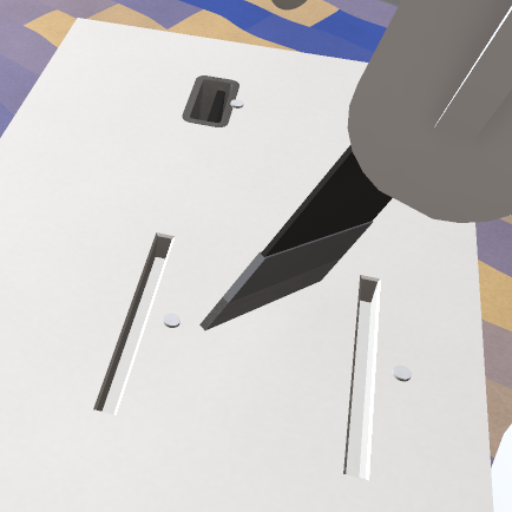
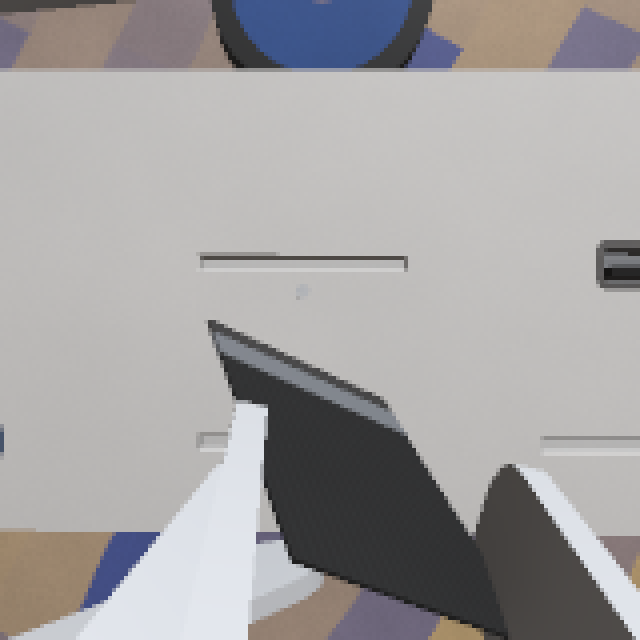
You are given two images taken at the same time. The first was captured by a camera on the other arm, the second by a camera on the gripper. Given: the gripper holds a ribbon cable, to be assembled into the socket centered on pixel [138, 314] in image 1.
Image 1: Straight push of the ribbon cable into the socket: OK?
Not yet. Tilt the ribbon cable's top 26 degrees left and 13 degrees towards the camera, pivoting on its tip. Twist it 29 degrees counterclockwise, as seen from its top. Shift the ribbon cable 14.2 mm left and 1.7 mm away from the camera. Then push it straight in.
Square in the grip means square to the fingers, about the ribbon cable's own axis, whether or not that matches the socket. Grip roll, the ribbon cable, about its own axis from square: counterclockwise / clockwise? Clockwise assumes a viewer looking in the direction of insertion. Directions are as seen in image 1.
Clockwise
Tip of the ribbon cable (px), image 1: [267, 300]
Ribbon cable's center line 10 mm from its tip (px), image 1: [323, 235]
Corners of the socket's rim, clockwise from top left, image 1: [157, 234], [172, 237], [113, 412], [96, 408]
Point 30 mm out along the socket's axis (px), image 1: [158, 100]
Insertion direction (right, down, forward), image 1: [-0.01, 0.78, 0.63]
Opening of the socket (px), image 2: [302, 263]
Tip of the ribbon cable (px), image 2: [299, 362]
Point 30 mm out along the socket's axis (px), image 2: [305, 243]
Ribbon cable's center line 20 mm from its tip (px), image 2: [338, 438]
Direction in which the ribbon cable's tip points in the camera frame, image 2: [-0.21, -0.41, 0.89]
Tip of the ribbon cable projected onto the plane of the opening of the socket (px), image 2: [298, 361]
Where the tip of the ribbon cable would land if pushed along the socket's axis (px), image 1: [257, 345]
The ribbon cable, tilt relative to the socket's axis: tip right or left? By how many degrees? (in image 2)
13 degrees left
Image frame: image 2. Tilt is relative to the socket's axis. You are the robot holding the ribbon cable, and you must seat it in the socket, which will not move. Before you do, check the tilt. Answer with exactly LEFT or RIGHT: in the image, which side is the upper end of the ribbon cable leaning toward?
RIGHT
